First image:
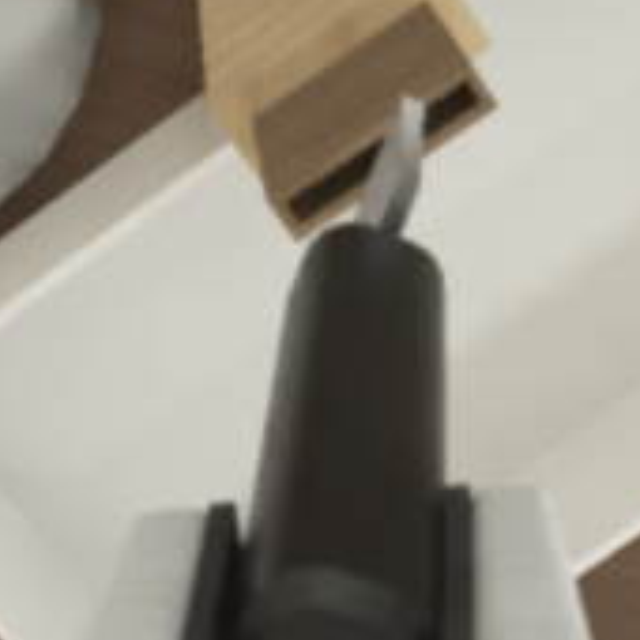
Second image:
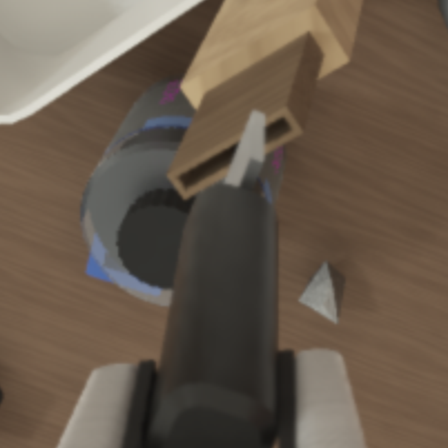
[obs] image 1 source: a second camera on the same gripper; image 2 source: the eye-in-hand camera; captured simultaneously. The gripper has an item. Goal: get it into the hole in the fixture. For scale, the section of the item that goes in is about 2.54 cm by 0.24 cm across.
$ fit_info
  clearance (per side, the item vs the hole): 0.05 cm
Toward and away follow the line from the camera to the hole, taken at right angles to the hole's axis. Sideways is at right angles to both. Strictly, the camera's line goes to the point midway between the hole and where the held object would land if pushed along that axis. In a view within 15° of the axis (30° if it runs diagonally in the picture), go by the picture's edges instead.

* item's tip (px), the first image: (375, 177)
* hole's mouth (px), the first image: (382, 153)
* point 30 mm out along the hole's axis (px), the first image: (408, 217)
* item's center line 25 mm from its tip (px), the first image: (368, 254)
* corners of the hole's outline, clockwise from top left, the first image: (284, 204), (466, 80), (481, 103), (300, 225)
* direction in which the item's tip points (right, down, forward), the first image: [-0.05, -0.49, 0.87]
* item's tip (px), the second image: (236, 158)
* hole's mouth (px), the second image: (233, 154)
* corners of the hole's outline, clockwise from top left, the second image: (177, 177), (283, 116), (292, 130), (186, 189)
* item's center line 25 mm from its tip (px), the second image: (232, 203)
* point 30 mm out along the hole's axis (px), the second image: (209, 219)
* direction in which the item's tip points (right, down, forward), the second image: [-0.05, -0.49, 0.87]
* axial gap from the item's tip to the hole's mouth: 5.7 mm
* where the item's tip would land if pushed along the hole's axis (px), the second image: (240, 147)
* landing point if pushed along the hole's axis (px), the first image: (370, 166)

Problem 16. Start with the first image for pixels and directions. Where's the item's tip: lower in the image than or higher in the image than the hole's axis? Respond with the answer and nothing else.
lower

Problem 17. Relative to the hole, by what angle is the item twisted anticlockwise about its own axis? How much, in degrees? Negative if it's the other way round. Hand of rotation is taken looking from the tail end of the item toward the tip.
+35

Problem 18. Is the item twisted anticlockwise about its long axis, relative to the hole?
yes

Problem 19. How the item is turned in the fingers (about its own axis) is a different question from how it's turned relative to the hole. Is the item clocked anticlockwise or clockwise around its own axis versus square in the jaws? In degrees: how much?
26° clockwise

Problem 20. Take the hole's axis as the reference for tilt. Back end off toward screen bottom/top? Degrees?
Toward screen bottom, 5°

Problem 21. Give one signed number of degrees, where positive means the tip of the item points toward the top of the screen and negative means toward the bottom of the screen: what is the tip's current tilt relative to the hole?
5

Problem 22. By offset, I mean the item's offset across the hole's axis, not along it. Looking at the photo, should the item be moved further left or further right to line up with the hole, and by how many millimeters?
Further right, 1.5 mm

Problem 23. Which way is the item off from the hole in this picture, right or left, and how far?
Left, 1.5 mm

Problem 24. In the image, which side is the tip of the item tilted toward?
Right

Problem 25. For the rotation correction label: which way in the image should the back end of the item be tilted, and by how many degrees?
Right, 7°
